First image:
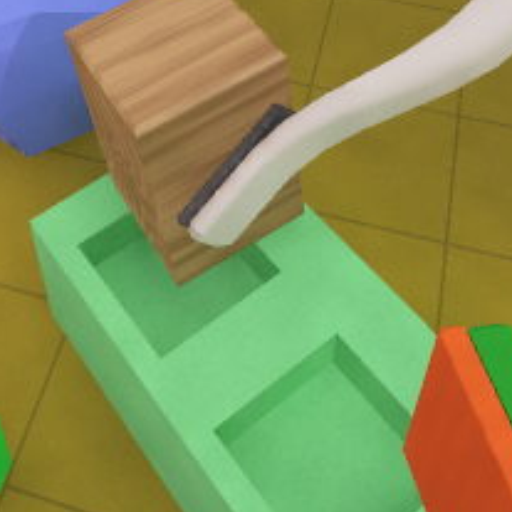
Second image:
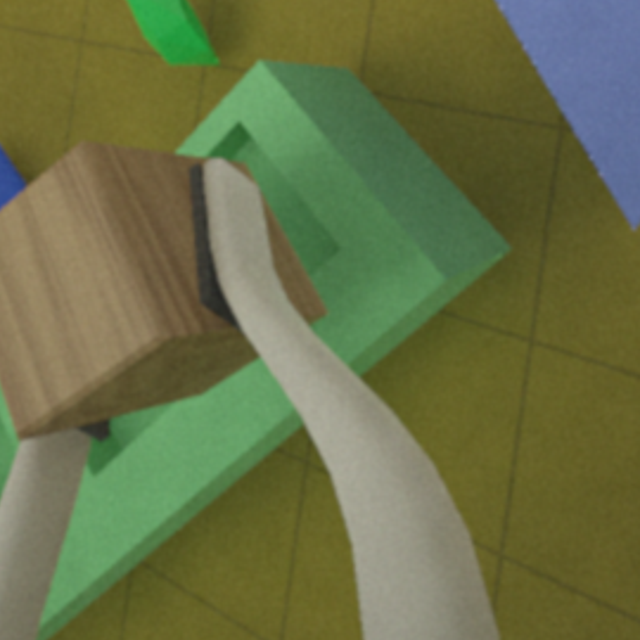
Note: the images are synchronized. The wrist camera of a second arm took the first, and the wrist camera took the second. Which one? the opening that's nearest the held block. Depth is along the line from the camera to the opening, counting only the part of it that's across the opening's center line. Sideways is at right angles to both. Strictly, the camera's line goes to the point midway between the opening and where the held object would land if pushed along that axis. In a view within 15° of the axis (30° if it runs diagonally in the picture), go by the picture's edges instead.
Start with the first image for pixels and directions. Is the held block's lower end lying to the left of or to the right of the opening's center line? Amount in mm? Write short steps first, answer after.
Tip at (205, 199), opening at (177, 258)
Gap along the axis ≈ 13.1 mm
Pushed straight in, it lands at (206, 236)
Its miss has a component of 30.7 px right
Scale that way ≈ 4.84 px/mm
Offset = 30.7 / 4.84 = 6.3 mm
=> Right, 6.3 mm
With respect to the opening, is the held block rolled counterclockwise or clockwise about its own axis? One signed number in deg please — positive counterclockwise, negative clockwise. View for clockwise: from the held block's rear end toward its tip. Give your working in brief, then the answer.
Across its tip, its midline runs from (148, 232) to (261, 168)
Matched to the opening, that would run from (152, 238) to (256, 163)
So it's rolled about 7° clockwise
=> -7
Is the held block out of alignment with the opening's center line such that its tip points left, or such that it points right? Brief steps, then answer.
Tip at (205, 199)
30 mm back along its center line: (183, 101)
If it were straight, that would be at (202, 102)
The difference has a component of 19.0 px left
At about 5.59 px/mm, that's 19.0 / 5.59 = 3.4 mm
Its rear end leans asin(3.4 / 30) = 7° that way, so its tip points right
=> Right
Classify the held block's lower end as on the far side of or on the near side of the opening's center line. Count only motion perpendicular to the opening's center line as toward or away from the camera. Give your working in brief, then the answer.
The first image: tip at (205, 199), opening at (177, 258)
The second image: tip at (226, 277), opening at (236, 232)
Let g be the gap along the axis, d the offset away from the first image's camera, and s the offset to the right in the first image
s ≈ 6.3 mm
In the first image it looks 10.7 mm out along the axis: 0.51 g + 0.86 d - 0.03 s = 10.7
In the second image it looks 3.5 mm out along the axis: 0.52 g - 0.85 d + 0.1 s = 3.5
Solving: g = 13.3 mm, d = 4.8 mm
=> Far side
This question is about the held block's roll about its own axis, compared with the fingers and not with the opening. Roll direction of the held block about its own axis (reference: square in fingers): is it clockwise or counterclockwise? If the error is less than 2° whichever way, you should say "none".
none
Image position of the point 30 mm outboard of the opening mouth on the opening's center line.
(171, 170)
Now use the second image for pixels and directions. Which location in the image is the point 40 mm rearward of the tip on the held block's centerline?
(75, 286)
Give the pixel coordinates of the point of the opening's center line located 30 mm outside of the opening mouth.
(141, 253)
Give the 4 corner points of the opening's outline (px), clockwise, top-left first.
(239, 120), (341, 248), (233, 348), (146, 219)
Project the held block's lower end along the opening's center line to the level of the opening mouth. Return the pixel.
(263, 266)
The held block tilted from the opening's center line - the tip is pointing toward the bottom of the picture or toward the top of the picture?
Down
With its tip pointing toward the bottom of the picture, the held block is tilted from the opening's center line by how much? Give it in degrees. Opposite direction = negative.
6
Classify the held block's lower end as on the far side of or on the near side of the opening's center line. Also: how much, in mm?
Near side, 3.8 mm
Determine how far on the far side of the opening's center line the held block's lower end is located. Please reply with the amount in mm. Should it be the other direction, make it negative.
-3.8
